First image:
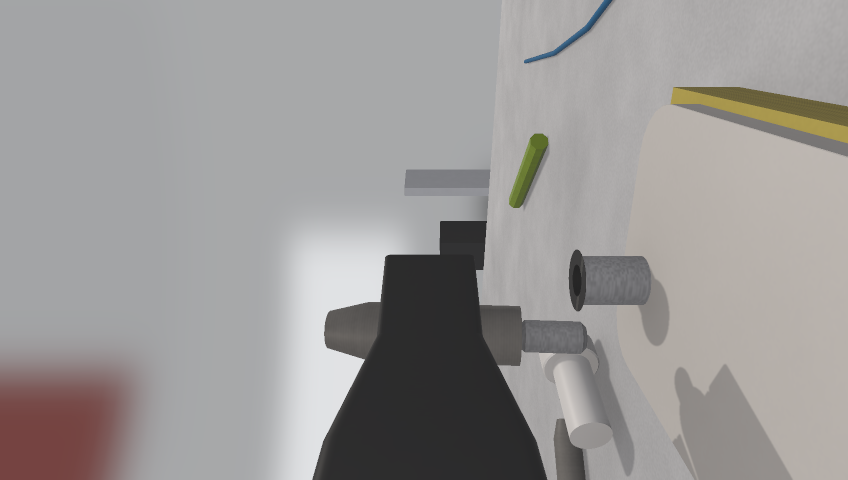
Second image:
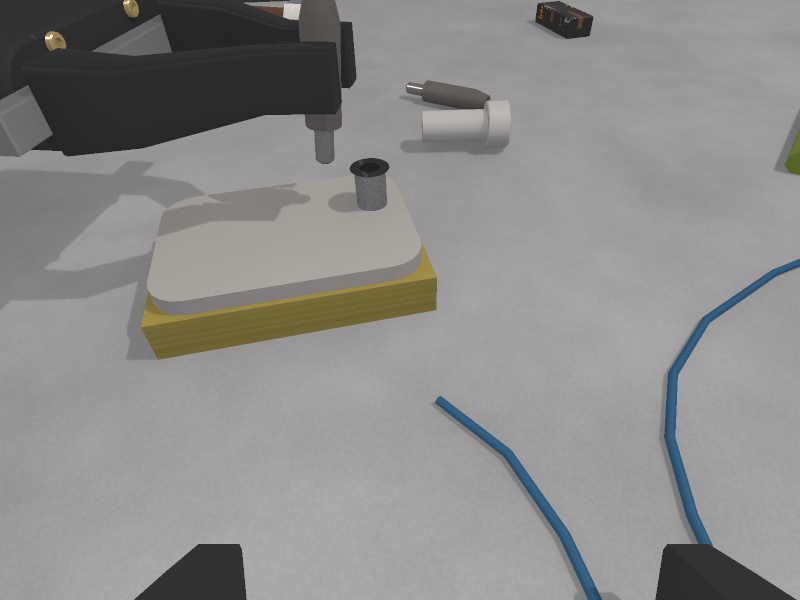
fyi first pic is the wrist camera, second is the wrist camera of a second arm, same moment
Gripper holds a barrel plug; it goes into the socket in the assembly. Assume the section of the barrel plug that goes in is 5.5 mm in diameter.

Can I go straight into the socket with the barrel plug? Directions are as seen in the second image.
No. Swing the barrel plug's back end 5° left, pivoting on its leading end. Move the barrel plug 13 mm right and 4 mm to the near side. Then guide it straight in.
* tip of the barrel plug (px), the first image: (585, 337)
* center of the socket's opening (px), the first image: (577, 280)
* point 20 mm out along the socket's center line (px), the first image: (470, 280)
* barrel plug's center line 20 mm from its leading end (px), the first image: (467, 334)
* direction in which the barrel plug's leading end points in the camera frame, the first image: [1.00, 0.02, -0.09]
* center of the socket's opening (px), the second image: (369, 167)
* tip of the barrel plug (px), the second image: (325, 161)
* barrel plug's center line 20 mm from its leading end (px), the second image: (322, 91)
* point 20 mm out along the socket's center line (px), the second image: (364, 98)
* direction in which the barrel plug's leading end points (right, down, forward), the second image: [-0.06, 0.76, 0.65]
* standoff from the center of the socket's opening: 1 mm
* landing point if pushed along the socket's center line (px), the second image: (325, 165)
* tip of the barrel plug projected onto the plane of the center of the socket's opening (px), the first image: (592, 337)

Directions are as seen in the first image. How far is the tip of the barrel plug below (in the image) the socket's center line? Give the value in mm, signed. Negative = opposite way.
10
